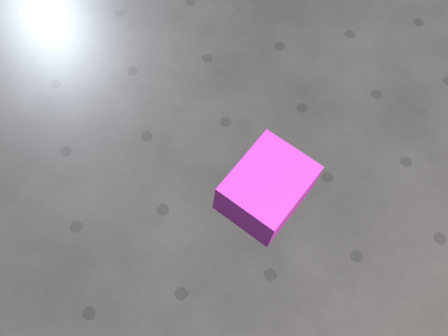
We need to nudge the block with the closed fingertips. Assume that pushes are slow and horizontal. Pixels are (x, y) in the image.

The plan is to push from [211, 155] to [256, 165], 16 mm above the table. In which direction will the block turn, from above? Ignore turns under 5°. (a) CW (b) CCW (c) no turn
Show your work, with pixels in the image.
In the image, it goes mostly right.
The center of mass is at [266, 187].
The push's line passes above the center of mass.
Pushing right, above the center of mass, turns it clockwise.
Answer: a
